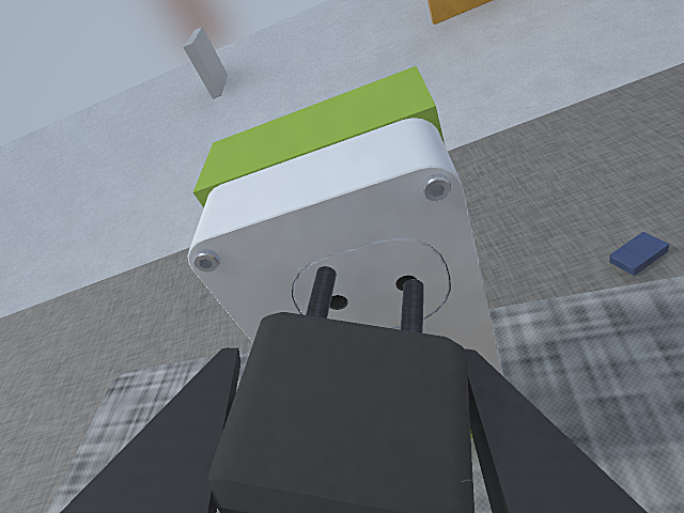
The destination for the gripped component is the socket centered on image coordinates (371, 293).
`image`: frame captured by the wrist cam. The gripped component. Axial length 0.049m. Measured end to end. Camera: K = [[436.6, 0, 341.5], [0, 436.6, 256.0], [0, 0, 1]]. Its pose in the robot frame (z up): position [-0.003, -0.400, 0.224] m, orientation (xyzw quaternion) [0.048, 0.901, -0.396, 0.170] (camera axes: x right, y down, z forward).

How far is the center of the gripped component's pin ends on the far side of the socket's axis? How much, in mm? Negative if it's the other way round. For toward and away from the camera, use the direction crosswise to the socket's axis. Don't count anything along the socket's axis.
-16.2
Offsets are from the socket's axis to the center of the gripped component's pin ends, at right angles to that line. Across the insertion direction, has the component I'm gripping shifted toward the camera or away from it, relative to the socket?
It has shifted toward the camera.
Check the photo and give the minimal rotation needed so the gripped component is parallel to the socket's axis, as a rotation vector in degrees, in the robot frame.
[1, 0, 12]
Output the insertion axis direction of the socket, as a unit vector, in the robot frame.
[0.09, -1.00, 0.00]
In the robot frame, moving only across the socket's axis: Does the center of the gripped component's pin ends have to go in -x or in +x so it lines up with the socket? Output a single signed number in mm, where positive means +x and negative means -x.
3.7
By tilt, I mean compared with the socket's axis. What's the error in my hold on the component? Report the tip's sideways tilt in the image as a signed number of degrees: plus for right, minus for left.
11.1°
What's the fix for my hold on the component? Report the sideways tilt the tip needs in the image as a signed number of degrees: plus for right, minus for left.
-11.1°
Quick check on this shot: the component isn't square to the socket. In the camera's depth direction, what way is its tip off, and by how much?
Toward the camera, 3.4°
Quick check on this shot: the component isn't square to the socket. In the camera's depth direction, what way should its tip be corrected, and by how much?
Away from the camera, 3.4°
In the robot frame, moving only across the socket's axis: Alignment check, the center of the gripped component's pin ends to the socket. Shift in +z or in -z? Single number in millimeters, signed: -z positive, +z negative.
15.7
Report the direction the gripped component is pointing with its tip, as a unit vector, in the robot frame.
[-0.11, -0.99, 0.01]
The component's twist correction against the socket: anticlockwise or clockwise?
The twist correction is anticlockwise.
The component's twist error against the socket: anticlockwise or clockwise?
The twist error is clockwise.
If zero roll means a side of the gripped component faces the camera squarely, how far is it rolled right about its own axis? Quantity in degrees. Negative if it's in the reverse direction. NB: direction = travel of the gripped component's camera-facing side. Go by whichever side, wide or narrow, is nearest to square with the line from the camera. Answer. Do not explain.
0.2
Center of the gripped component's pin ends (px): (370, 277)
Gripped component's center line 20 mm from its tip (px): (358, 358)
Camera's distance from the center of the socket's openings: 11.4 cm
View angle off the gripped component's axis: 48.8 degrees
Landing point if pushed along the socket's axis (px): (366, 245)
